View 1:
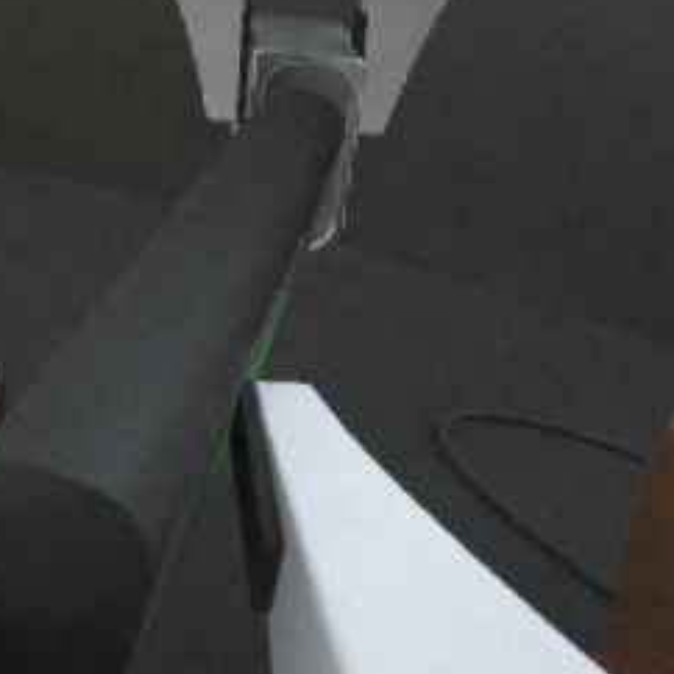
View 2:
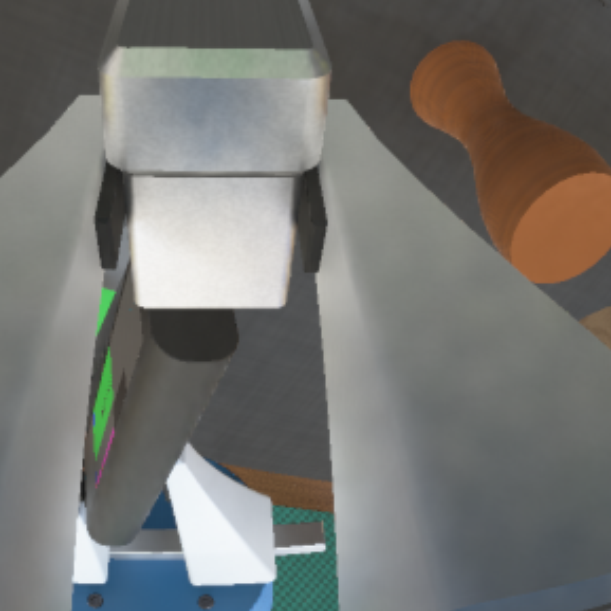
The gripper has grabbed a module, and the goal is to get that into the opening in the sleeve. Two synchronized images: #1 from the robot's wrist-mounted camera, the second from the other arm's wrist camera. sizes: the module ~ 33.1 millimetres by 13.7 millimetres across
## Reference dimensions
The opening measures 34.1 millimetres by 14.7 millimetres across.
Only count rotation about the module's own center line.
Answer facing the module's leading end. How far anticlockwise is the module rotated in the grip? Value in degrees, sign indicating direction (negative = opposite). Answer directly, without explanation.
8.0
